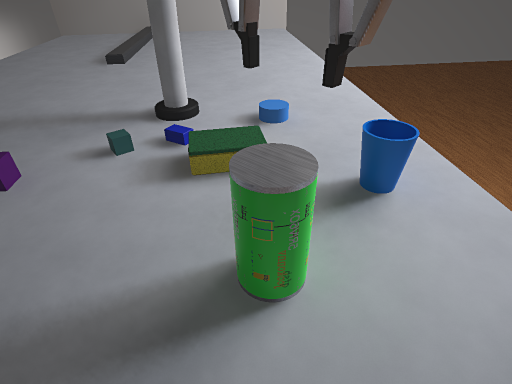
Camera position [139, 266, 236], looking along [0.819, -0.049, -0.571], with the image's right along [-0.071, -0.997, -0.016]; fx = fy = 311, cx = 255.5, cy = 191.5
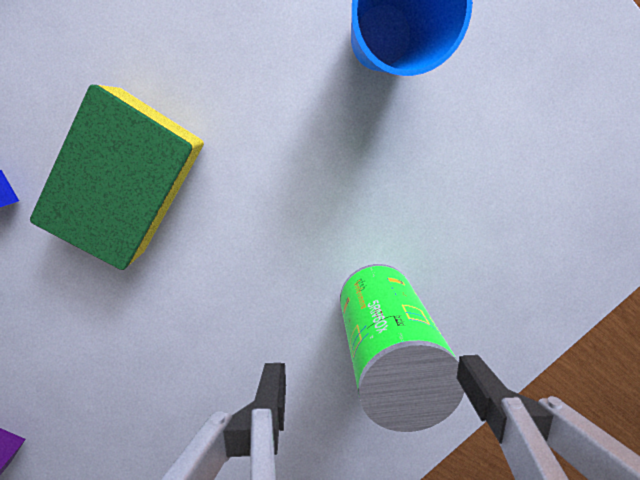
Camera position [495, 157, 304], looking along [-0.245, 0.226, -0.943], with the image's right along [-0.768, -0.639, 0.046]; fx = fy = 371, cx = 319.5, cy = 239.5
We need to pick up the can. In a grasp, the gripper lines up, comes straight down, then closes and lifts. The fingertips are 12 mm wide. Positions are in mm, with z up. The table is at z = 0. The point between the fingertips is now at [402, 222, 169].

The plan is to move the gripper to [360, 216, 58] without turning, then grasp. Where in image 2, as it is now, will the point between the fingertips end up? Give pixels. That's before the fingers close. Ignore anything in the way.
[392, 295]

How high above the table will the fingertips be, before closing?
58 mm

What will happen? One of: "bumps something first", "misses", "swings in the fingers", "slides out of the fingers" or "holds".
slides out of the fingers
